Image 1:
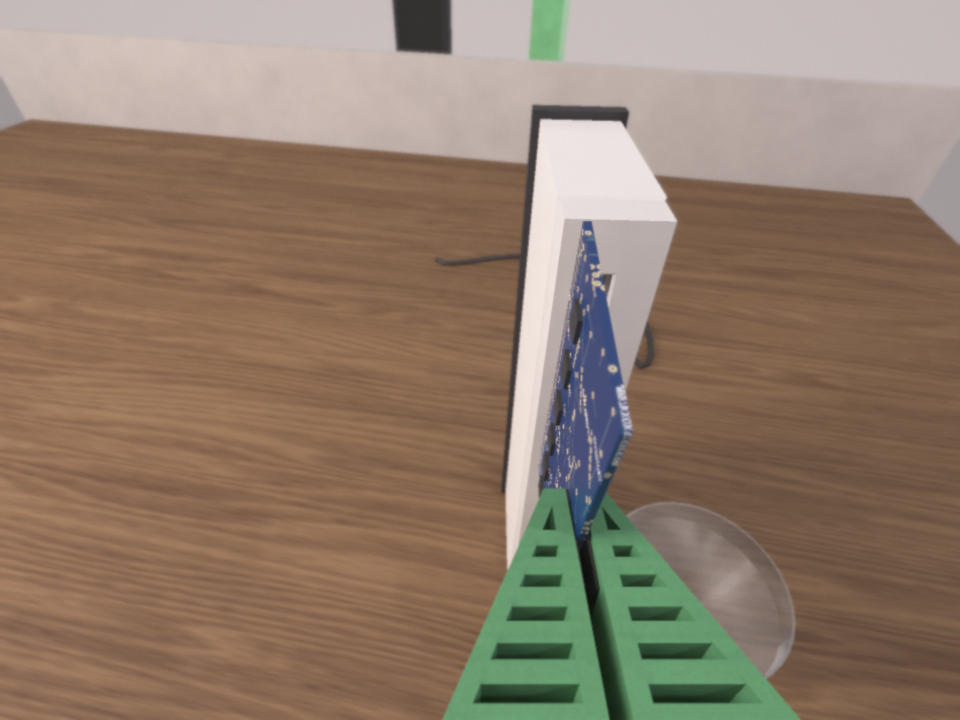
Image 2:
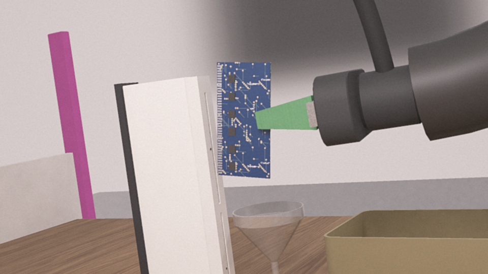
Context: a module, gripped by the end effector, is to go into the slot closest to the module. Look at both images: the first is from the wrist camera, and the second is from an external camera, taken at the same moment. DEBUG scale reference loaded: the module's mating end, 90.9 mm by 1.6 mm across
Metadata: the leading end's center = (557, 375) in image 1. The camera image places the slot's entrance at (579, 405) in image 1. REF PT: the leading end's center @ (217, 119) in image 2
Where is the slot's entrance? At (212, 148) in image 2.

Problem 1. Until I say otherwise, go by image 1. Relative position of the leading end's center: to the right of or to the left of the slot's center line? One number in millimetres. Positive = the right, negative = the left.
-4.5
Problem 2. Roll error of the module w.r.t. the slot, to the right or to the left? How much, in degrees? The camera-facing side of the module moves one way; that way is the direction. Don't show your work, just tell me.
1° left
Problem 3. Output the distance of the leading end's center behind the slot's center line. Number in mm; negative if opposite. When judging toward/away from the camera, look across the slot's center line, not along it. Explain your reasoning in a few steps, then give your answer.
Image 1: leading end at (557, 375), slot at (579, 405)
Image 2: leading end at (217, 119), slot at (212, 148)
Let g be the gap along the axis, d the offset away from image 1's camera, and s the offset to the right in image 1
s ≈ -4.5 mm
In image 1 it looks -8.2 mm out along the axis: 0.74 g + 0.67 d + 0.01 s = -8.2
In image 2 it looks -23.1 mm across the axis (down is positive): 0.94 d - 0.33 s = -23.1
Solving: g = 12.7 mm, d = -26.2 mm
Final answer: -26.2
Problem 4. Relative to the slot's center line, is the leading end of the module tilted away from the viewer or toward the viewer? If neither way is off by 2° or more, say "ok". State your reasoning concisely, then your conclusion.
If it were straight, the module would be seen about 44° from end-on
It's seen about 52° from end-on
Its rear end leans 52 - 44 = 8° away from the viewer, so its leading end points toward the viewer
Final answer: toward
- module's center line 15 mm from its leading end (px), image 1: (562, 426)
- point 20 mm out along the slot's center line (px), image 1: (588, 460)
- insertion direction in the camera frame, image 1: [0.02, -0.67, 0.74]
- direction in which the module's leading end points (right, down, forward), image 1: [0.03, -0.77, 0.64]
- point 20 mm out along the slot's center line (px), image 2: (235, 146)
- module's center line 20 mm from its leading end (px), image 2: (240, 120)
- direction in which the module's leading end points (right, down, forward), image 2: [-0.93, -0.05, 0.35]
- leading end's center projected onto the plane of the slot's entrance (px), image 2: (203, 120)
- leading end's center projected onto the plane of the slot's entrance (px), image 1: (553, 343)
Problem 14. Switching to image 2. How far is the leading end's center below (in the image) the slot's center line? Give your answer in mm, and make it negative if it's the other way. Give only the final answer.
-23.4
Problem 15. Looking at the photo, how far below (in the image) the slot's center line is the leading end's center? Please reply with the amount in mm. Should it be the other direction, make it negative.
-23.4
